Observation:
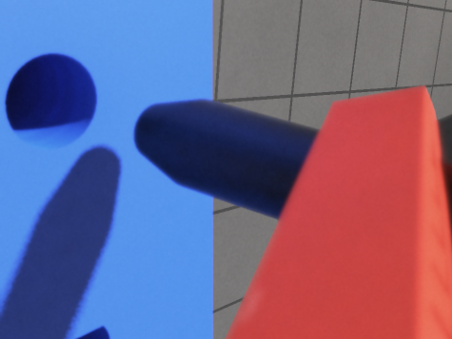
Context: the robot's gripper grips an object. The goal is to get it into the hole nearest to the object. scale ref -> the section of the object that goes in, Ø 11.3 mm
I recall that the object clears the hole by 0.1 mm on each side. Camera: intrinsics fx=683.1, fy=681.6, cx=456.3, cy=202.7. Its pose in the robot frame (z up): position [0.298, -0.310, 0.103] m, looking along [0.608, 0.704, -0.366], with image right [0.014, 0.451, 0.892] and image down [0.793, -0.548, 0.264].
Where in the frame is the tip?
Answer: [157, 131]
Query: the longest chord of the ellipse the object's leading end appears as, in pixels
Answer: 57
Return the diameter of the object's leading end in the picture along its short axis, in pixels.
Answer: 45
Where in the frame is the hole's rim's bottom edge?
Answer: [38, 148]
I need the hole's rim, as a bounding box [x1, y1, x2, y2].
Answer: [4, 53, 96, 149]
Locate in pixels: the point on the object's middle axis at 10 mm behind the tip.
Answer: [217, 149]
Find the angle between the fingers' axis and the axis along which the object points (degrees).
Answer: 62
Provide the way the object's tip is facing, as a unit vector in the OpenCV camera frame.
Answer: [-0.89, -0.26, 0.37]
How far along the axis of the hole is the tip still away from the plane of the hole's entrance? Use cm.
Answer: 0.69 cm
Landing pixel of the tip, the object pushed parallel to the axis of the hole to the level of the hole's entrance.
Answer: [118, 119]
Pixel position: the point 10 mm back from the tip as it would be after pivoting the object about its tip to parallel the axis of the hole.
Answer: [217, 149]
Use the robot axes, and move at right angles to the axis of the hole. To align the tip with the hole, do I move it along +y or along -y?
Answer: -y
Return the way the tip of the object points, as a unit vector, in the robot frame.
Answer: [0.00, 0.00, -1.00]
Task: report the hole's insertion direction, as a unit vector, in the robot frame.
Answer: [0.00, 0.00, -1.00]
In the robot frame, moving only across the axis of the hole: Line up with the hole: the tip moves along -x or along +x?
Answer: -x
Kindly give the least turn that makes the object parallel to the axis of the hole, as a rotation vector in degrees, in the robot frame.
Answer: [0, 0, 0]
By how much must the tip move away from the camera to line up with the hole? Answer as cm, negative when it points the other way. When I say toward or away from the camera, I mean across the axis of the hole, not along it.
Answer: -0.94
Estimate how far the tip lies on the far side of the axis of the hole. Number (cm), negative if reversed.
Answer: 0.94
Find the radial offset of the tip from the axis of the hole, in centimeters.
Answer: 0.94
